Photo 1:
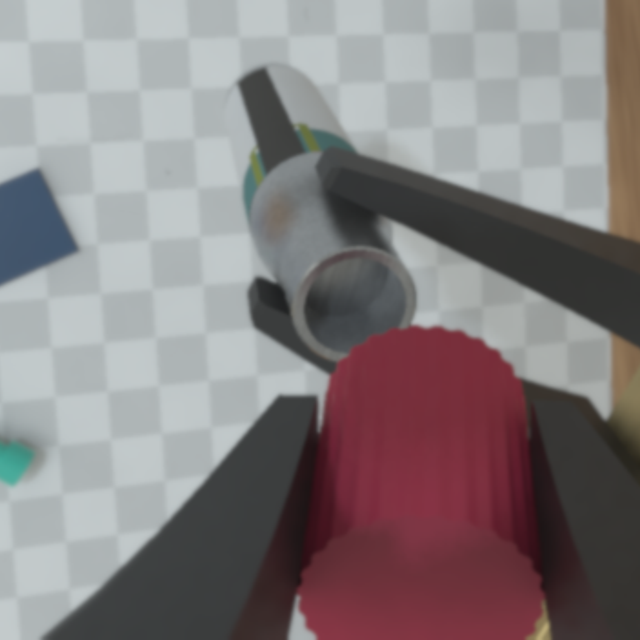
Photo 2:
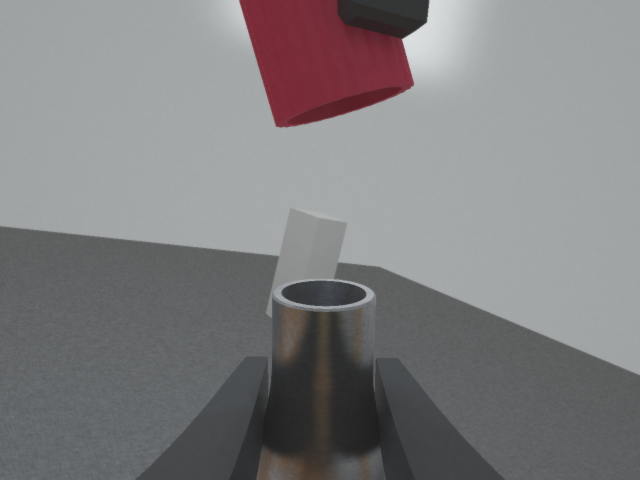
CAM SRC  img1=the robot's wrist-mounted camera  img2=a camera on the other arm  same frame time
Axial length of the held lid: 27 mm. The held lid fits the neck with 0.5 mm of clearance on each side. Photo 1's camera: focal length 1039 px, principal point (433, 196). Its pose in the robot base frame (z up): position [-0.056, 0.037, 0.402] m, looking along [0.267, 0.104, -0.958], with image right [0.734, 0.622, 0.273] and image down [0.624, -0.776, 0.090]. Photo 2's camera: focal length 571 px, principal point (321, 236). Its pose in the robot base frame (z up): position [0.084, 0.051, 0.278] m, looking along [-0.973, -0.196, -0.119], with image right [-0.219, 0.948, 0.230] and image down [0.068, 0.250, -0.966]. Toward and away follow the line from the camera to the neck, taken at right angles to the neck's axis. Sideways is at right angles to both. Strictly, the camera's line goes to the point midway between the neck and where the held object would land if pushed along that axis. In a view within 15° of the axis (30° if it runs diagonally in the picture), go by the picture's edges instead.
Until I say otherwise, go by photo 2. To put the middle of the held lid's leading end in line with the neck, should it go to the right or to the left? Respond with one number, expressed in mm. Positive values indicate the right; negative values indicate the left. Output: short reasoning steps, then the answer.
Leading end at (344, 106), neck at (323, 292)
Gap along the axis ≈ 32.2 mm
Pushed straight on, it lands at (339, 295)
Its miss has a component of 15.8 px to the right
Scale that way ≈ 5.68 px/mm
Offset = 15.8 / 5.68 = 2.8 mm
Answer: -2.8
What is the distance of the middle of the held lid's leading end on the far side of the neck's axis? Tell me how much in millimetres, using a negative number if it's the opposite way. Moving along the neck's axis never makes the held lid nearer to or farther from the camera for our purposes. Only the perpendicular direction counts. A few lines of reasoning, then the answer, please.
Photo 2: leading end at (344, 106), neck at (323, 292)
Photo 1: leading end at (424, 404), neck at (355, 306)
Let g be the gap along the axis, d the offset away from photo 2's camera, and s the offset to the right in photo 2
s ≈ 2.8 mm
In photo 2 it looks 30.3 mm out along the axis: 0.95 g + 0.3 d = 30.3
In photo 1 it looks 13.7 mm out along the axis: 0.44 g - 0.69 d - 0.57 s = 13.7
Solving: g = 32.4 mm, d = -1.5 mm
Answer: -1.5
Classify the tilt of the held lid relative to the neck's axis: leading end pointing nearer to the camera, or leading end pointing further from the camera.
nearer
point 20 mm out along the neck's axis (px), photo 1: (382, 371)
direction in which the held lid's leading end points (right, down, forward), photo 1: [0.01, -0.51, 0.86]
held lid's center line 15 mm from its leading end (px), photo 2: (318, 15)
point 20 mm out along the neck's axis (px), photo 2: (326, 179)
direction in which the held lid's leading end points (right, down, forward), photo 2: [0.28, 0.96, 0.09]
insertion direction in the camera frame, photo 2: [-0.02, 0.98, 0.20]
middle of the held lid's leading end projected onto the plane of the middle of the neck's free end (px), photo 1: (372, 294)
